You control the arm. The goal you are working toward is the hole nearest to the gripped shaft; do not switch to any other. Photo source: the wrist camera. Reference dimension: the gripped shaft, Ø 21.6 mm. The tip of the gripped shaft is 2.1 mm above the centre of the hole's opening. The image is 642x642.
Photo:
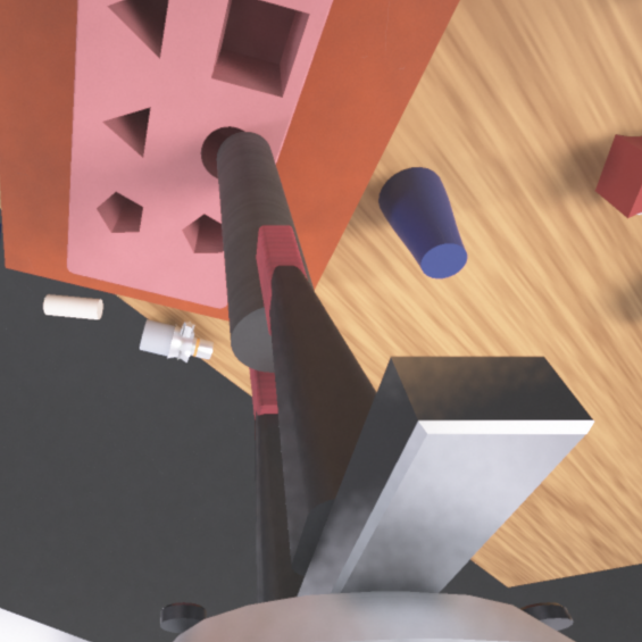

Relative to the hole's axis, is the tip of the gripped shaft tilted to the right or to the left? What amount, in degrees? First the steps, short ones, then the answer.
Tip at [244, 159]
50 mm back along its center line: [256, 226]
If it were straight, that would be at [238, 225]
The difference has a component of 18.1 px to the right
At about 3.27 px/mm, that's 18.1 / 3.27 = 5.5 mm
Its rear end leans asin(5.5 / 50) = 6° that way, so its tip points to the left
Final answer: Left, 6 degrees
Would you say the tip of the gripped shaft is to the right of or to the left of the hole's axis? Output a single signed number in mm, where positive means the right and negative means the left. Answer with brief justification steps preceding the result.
Tip at [244, 159], hole at [228, 154]
Gap along the axis ≈ 2.1 mm
Pushed straight in, it lands at [244, 157]
Its miss has a component of 16.0 px to the right
Scale that way ≈ 2.55 px/mm
Offset = 16.0 / 2.55 = 6.3 mm
Final answer: +6.3
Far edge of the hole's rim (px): [225, 180]
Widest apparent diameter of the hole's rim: 56 px
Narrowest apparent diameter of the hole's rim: 54 px
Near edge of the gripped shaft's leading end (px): [247, 131]
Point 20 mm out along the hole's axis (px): [225, 176]
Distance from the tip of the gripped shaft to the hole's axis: 6.3 mm
